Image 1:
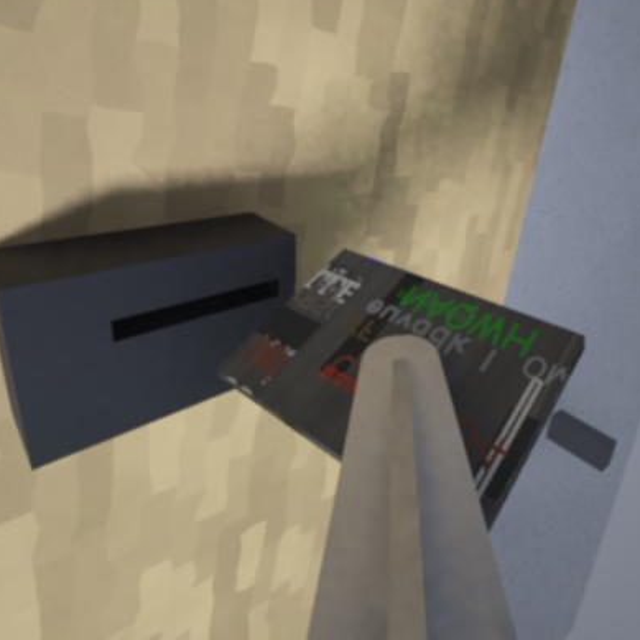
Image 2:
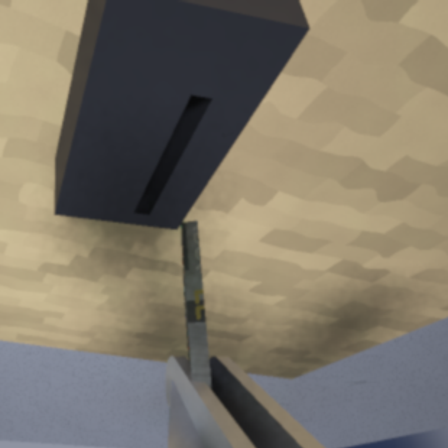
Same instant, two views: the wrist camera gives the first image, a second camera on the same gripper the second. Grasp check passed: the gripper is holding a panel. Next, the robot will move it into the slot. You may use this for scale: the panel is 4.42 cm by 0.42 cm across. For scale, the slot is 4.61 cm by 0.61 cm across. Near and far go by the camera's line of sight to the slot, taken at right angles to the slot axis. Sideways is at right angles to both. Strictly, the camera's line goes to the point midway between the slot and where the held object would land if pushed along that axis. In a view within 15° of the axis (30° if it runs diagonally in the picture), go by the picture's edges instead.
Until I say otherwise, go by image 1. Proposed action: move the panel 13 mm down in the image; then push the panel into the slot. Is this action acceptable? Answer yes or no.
No. Tilt the panel's rear end 6° down in the image and 5° closer to the camera, pivoting on its tip. Twist it 26° clockwise, as seen from its rear end. Then make that move, and guide it straight in.

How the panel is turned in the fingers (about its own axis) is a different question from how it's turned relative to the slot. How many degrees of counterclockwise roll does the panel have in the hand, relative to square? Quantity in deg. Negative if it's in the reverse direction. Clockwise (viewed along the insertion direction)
16
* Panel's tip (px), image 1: [288, 308]
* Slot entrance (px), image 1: [205, 306]
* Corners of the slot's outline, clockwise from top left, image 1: [110, 320], [278, 278], [278, 296], [113, 342]
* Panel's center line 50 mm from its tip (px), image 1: [456, 392]
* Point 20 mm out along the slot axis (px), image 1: [239, 336]
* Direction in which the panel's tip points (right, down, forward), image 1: [-0.80, -0.25, 0.55]
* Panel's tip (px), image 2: [189, 259]
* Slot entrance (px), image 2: [167, 164]
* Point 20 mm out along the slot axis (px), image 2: [173, 215]
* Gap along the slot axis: 28 mm
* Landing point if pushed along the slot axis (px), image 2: [179, 190]
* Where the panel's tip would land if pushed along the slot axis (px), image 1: [236, 271]
